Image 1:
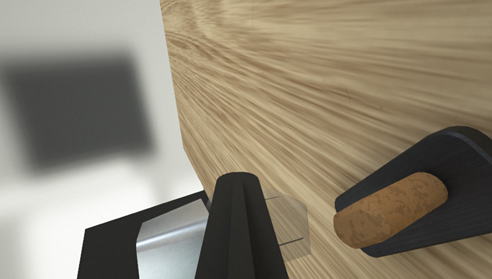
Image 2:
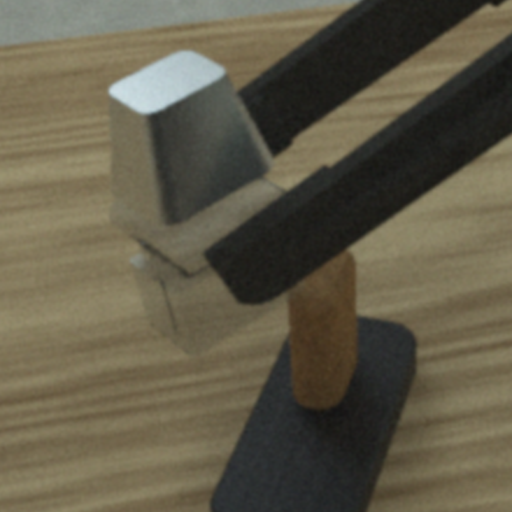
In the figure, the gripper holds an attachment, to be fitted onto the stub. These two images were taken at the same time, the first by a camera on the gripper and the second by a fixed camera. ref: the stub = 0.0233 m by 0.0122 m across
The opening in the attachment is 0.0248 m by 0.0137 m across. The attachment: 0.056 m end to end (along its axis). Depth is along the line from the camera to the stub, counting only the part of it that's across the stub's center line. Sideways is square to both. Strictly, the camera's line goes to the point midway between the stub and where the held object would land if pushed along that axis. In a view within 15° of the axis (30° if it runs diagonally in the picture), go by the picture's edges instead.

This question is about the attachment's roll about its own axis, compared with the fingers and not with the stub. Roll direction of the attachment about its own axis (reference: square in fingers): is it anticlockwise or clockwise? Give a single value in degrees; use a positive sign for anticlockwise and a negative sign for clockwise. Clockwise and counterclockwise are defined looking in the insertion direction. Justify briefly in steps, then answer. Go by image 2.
Across its leading end, its midline runs from [169, 340] to [281, 272]
Square in the fingers, that would run from [162, 332] to [289, 279]
So it's rolled about 14° anticlockwise
Answer: 14
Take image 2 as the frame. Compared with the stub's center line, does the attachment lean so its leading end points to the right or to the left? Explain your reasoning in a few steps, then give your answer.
Leading end at [226, 305]
50 mm back along its center line: [174, 107]
If it were straight, that would be at [209, 109]
The difference has a component of 35.3 px to the left
At about 5.22 px/mm, that's 35.3 / 5.22 = 6.8 mm
Its rear end leans asin(6.8 / 50) = 8° that way, so its leading end points to the right
Answer: right
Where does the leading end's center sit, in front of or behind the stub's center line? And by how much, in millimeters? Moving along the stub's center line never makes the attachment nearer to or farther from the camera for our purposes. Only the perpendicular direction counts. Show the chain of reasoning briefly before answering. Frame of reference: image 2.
Image 2: leading end at [226, 305], stub at [321, 270]
Image 1: leading end at [288, 216], stub at [353, 228]
Let g be the gap along the axis, d the offset away from image 2's camera, and s the offset to the right in image 2
s ≈ -21.1 mm
In image 2 it looks -6.7 mm out along the axis: 0.77 g + 0.64 d + 0.03 s = -6.7
In image 1 it looks 19.2 mm out along the axis: 0.78 g - 0.6 d - 0.19 s = 19.2
Solving: g = 6.3 mm, d = -17.1 mm
Answer: 17.1 mm in front
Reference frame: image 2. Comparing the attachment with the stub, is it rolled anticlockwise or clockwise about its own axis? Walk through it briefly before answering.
Across its leading end, its midline runs from [169, 340] to [281, 272]
Matched to the stub, that would run from [202, 351] to [249, 262]
So it's rolled about 35° clockwise
Answer: clockwise
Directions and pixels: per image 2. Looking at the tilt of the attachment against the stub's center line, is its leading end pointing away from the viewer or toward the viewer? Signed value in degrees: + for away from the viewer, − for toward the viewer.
-3
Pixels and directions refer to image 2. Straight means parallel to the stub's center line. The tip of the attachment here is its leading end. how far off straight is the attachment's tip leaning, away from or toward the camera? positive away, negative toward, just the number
-3°
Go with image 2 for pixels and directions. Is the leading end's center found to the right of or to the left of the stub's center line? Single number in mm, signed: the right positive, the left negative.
-21.1
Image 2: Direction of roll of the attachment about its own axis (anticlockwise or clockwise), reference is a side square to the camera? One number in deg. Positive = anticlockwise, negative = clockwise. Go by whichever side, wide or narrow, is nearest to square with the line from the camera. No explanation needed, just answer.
26
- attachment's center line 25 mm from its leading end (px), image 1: [230, 230]
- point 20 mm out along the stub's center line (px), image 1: [303, 255]
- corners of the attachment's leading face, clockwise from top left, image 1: [270, 187], [306, 204], [312, 255], [274, 225]
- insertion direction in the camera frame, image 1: [0.89, -0.22, 0.40]
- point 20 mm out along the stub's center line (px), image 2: [318, 199]
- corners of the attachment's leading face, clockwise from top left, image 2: [146, 322], [257, 255], [307, 289], [194, 360]
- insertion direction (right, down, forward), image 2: [0.01, 0.79, 0.61]
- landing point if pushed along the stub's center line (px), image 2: [229, 327]
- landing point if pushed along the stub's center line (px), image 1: [300, 210]
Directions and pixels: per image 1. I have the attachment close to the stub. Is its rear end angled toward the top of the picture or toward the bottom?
Top
